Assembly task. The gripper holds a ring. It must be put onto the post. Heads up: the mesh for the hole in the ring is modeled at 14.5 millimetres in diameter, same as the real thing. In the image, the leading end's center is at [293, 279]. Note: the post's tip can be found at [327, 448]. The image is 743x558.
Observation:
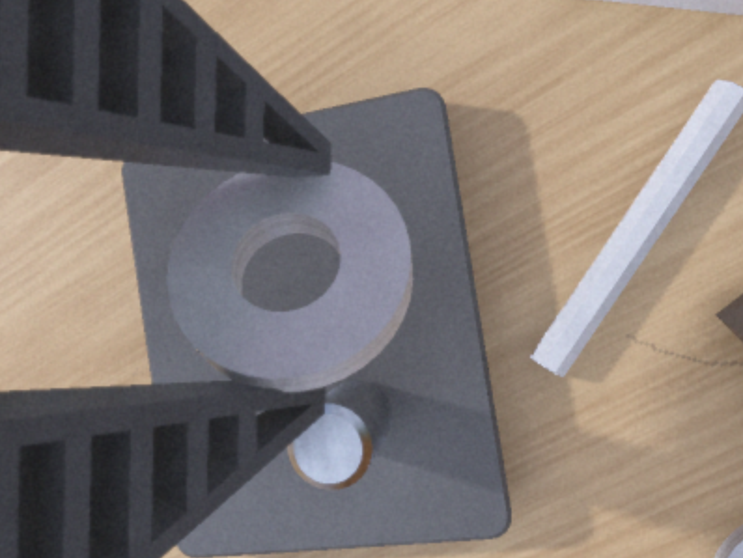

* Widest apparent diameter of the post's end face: 71 px
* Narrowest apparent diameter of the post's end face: 66 px
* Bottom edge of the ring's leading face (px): [281, 392]
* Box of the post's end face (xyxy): [293, 414, 362, 483]
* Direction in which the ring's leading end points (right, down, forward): [0.21, 0.44, 0.87]
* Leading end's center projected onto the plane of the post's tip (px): [315, 279]

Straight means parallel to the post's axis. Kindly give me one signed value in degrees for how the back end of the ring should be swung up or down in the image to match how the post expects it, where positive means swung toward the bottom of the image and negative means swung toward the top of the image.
+26.3°

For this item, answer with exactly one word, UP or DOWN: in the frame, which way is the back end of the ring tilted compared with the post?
UP

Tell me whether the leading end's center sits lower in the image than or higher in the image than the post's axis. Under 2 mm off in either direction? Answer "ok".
Higher

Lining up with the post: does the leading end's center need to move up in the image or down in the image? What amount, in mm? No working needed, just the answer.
Down, 26.0 mm
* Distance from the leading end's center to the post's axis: 26.1 mm
